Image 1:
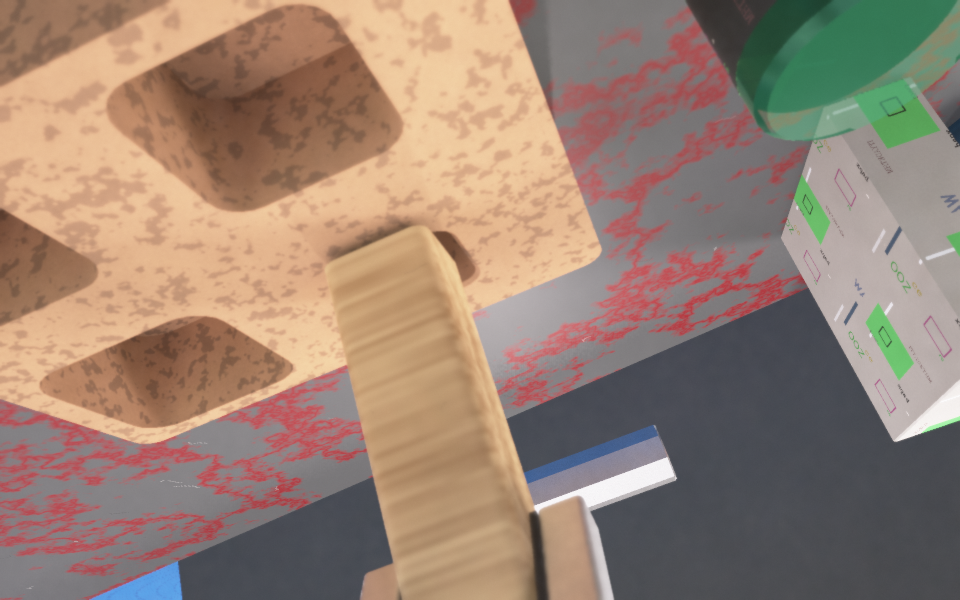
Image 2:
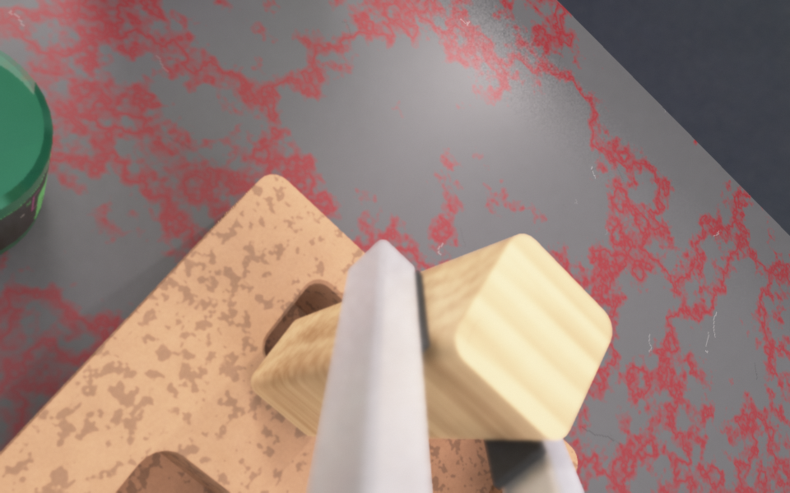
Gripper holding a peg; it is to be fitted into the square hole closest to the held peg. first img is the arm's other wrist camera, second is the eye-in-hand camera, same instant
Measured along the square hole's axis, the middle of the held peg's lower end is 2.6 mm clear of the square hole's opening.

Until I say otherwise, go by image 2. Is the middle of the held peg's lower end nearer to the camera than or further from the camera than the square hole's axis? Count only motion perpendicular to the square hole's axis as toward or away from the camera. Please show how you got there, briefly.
Image 2: tip at [307, 376], square hole at [325, 343]
Image 1: tip at [392, 267], square hole at [411, 277]
Let g be the gap along the axis, d the offset away from image 2's camera, and s the offset downward in image 2
s ≈ 7.8 mm
In image 2 it looks -7.0 mm out along the axis: 0.42 g + 0.91 d - 0.04 s = -7.0
In image 1 it looks -3.2 mm out along the axis: 0.87 g + 0.45 d - 0.21 s = -3.2
Solving: g = 2.6 mm, d = -8.6 mm
Answer: nearer
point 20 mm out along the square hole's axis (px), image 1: [432, 348]
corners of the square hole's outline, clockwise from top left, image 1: [332, 276], [445, 227], [482, 277], [381, 319]
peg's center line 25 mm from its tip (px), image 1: [419, 363]
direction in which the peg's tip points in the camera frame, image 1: [-0.28, -0.85, 0.45]
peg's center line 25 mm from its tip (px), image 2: [346, 369]
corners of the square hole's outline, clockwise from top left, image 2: [317, 275], [386, 337], [333, 415], [257, 350]
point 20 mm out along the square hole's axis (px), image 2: [355, 335]
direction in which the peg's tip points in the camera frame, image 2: [-0.49, 0.23, 0.84]
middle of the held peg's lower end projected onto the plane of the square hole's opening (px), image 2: [303, 376]
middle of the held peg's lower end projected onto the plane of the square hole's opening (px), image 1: [390, 258]
